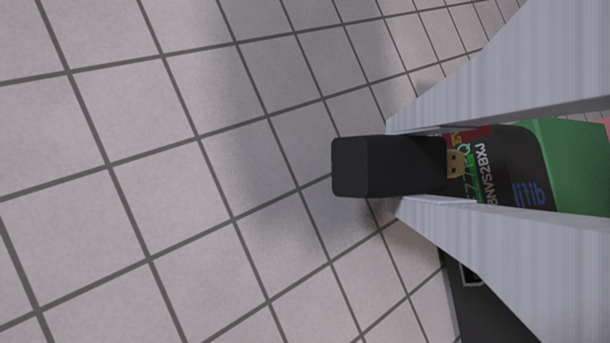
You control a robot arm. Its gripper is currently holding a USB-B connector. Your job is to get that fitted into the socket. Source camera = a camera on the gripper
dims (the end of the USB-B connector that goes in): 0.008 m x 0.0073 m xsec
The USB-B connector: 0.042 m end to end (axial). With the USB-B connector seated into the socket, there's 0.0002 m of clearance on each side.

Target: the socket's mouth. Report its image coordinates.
[473, 268]
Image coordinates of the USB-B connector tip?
[453, 163]
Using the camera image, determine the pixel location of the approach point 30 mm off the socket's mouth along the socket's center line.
[401, 284]
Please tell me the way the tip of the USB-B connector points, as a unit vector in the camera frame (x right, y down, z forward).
[0.78, -0.03, 0.62]
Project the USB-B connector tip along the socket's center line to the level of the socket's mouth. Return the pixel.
[463, 163]
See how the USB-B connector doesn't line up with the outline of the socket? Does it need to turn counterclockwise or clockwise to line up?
counterclockwise
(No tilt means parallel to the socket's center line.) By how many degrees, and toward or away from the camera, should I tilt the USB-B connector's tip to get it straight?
3 degrees, toward the camera.
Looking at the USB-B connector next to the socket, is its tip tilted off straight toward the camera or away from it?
Its tip is tilted off away from the camera.
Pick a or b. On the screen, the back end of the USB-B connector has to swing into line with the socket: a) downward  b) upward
b
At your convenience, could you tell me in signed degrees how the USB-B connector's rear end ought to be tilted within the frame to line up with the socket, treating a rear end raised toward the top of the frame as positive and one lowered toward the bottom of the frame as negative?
+2°
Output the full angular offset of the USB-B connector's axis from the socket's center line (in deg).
4 degrees
